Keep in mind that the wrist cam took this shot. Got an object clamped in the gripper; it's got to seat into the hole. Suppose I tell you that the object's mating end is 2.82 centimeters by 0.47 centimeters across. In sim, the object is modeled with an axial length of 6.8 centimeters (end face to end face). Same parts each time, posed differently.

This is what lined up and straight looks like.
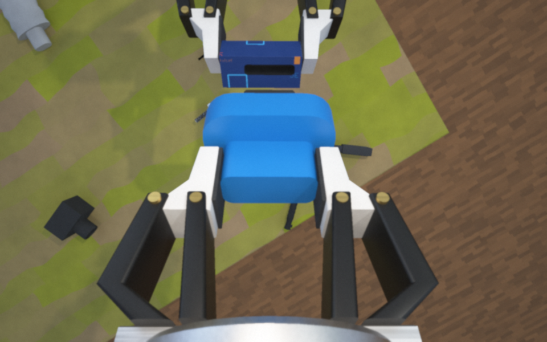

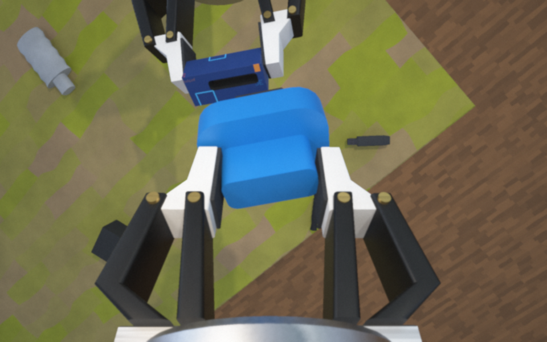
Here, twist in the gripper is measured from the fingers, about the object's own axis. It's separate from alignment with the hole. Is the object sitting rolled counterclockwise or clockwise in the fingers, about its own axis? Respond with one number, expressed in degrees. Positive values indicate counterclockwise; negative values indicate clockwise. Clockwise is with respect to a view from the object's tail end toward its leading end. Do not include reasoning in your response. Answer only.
10

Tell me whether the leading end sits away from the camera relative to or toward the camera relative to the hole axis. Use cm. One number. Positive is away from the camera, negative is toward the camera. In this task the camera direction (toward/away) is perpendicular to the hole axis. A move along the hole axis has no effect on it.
-0.6

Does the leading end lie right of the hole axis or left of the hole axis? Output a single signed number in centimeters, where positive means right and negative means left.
1.6

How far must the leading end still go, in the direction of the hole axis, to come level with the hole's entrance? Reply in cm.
1.9 cm

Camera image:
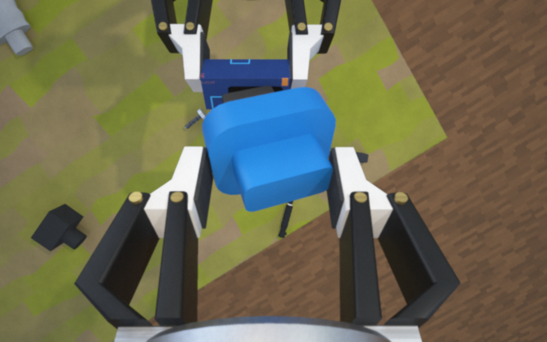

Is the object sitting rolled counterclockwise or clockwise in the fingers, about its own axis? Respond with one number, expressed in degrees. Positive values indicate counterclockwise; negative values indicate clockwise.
0

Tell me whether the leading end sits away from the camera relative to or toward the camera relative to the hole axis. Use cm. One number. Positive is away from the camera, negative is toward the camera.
-0.2

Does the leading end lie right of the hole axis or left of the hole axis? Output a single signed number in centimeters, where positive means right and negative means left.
-0.5

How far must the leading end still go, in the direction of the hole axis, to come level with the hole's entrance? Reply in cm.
0.4 cm

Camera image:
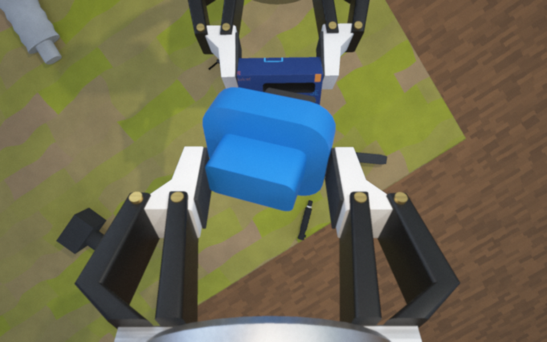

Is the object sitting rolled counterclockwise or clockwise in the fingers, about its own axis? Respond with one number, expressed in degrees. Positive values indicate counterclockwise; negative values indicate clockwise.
0

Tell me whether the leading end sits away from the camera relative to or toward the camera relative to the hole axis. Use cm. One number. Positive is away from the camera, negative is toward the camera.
-0.3

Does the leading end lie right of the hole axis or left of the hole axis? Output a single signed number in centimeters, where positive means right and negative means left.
0.1

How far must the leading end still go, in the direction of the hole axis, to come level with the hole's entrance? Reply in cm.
1.2 cm

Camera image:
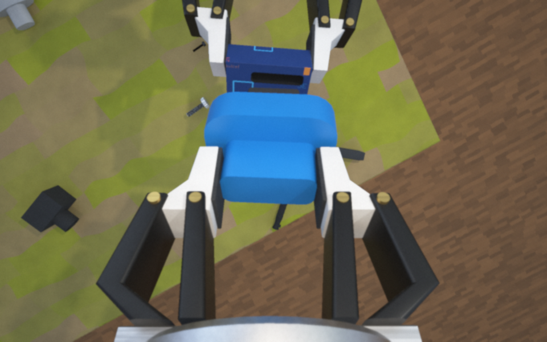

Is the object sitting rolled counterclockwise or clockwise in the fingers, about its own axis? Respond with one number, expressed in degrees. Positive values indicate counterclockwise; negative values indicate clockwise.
0

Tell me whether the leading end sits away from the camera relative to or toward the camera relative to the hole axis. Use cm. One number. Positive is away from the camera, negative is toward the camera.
-0.1

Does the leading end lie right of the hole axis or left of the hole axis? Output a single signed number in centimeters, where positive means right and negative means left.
-0.2

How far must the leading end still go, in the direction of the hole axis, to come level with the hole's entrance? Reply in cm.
1.2 cm
